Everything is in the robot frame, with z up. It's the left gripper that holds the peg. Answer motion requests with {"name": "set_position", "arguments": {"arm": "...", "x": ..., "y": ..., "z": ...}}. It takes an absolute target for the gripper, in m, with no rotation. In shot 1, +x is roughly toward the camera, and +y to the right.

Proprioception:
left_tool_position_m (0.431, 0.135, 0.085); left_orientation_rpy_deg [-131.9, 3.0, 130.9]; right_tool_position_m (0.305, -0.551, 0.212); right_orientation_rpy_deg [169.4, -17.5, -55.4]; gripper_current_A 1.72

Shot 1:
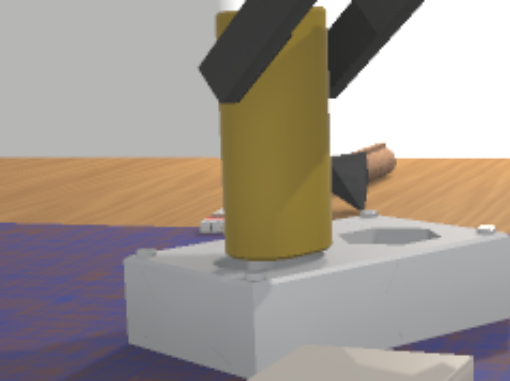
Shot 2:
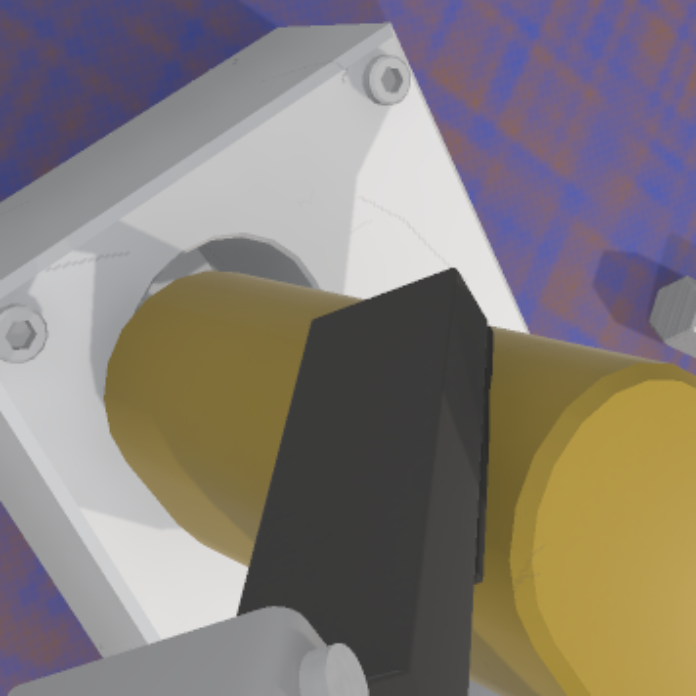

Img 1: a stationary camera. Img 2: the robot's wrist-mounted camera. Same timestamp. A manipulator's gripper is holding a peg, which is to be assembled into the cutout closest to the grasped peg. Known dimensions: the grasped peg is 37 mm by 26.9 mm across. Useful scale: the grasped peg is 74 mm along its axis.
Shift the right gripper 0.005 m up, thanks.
{"name": "set_position", "arguments": {"arm": "right", "x": 0.305, "y": -0.551, "z": 0.217}}
